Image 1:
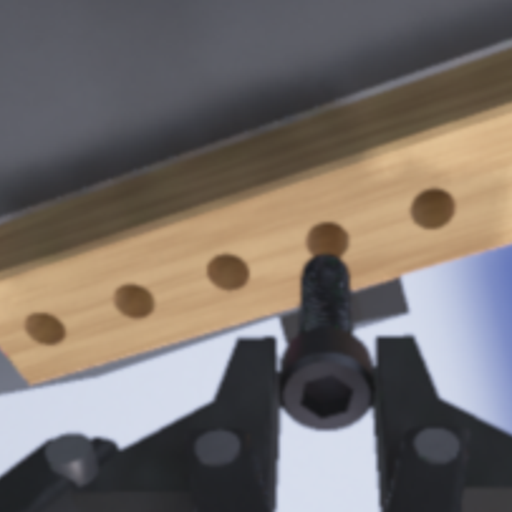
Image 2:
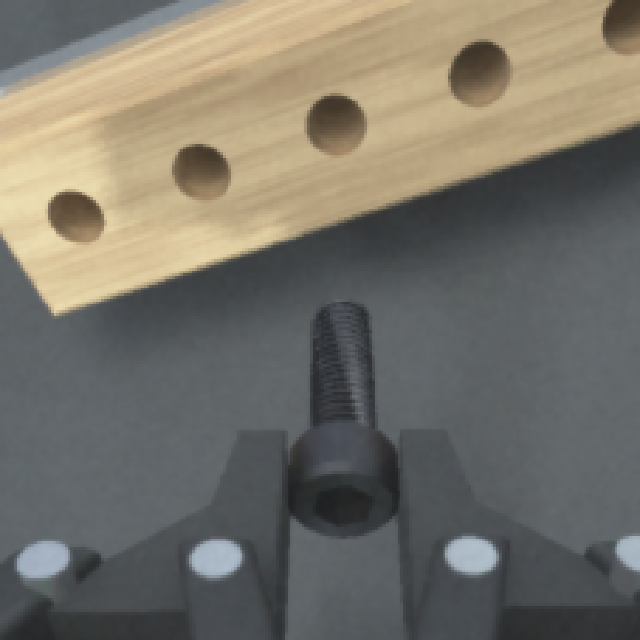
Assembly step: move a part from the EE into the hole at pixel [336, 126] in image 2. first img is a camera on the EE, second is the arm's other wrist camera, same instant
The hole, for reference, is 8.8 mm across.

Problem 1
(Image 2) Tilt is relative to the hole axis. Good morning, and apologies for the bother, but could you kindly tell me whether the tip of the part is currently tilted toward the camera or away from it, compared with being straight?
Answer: Toward
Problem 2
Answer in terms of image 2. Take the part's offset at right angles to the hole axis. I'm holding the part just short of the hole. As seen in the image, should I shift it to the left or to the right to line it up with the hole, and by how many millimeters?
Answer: To the left, 0.7 mm
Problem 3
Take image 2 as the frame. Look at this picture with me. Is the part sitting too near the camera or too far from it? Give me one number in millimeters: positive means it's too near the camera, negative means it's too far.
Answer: -12.7 mm
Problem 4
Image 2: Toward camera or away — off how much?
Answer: 12.7 mm away from the camera.
